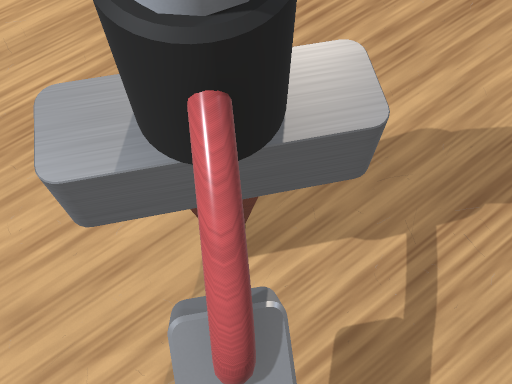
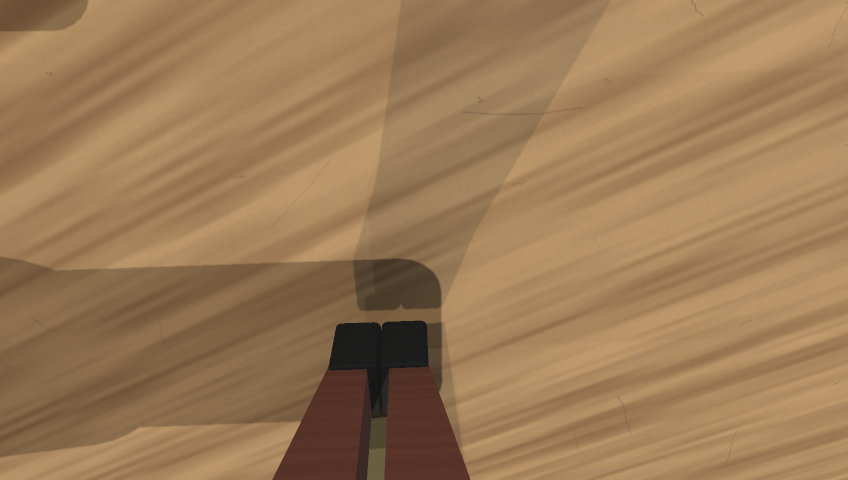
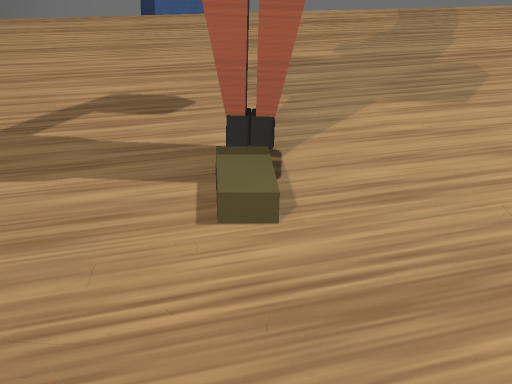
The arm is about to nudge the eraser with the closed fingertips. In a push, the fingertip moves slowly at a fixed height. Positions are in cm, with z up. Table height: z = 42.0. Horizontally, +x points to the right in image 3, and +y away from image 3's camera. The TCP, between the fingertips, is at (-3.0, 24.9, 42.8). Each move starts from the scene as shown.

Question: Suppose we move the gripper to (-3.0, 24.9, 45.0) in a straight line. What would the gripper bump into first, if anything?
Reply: Nothing

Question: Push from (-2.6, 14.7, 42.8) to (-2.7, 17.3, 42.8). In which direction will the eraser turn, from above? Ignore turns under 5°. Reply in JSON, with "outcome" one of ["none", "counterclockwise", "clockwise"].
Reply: {"outcome": "none"}

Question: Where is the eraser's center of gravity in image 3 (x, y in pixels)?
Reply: (244, 182)

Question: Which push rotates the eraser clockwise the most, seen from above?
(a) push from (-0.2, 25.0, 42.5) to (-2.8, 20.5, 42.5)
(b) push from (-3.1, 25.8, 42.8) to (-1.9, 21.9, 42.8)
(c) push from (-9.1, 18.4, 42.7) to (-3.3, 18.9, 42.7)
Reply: (b)

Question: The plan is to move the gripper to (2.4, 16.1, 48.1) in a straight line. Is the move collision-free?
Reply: Yes.
